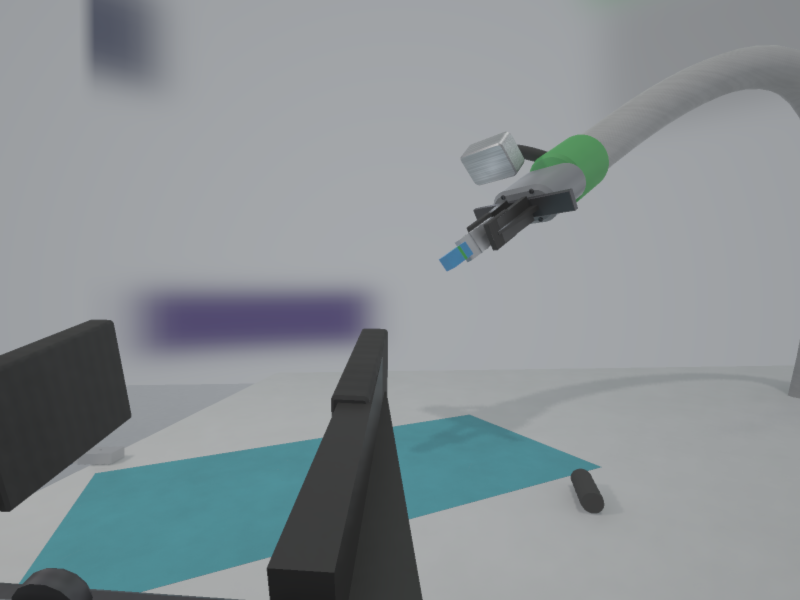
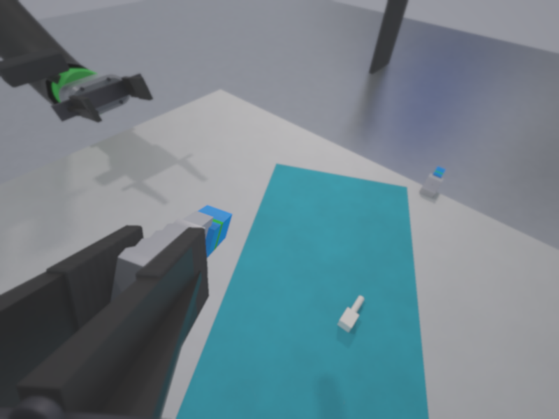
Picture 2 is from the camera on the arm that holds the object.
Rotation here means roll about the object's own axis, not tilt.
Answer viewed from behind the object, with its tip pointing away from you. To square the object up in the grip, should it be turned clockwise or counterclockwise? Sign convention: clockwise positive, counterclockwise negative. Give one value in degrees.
-17
